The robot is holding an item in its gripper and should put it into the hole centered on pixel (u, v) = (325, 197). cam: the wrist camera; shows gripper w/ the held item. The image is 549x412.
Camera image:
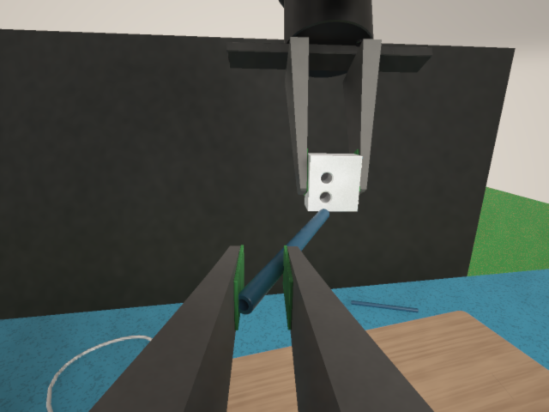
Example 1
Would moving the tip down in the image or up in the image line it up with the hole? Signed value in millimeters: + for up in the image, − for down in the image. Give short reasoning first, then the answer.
Tip at (324, 213), hole at (325, 197)
Gap along the axis ≈ 3.6 mm
Pushed straight in, it lands at (322, 212)
Its miss has a component of 14.3 px down in the image
Scale that way ≈ 1.66 px/mm
Offset = 14.3 / 1.66 = 8.6 mm
Final answer: +8.6
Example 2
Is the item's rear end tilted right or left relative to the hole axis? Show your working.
Tip at (324, 213)
50 mm back along its center line: (296, 245)
If it were straight, that would be at (347, 248)
The difference has a component of 49.3 px left
At about 2.38 px/mm, that's 49.3 / 2.38 = 20.7 mm
Its rear end leans asin(20.7 / 50) = 24° that way, so its tip points right
Final answer: Left
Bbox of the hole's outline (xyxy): [319, 192, 331, 203]
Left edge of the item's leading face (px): (318, 213)
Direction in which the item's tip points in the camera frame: [0.39, -0.24, 0.89]
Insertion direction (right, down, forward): [-0.03, -0.26, 0.96]
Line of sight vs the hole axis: 18 degrees
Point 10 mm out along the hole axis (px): (329, 202)
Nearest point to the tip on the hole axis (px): (326, 199)
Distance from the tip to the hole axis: 8.7 mm
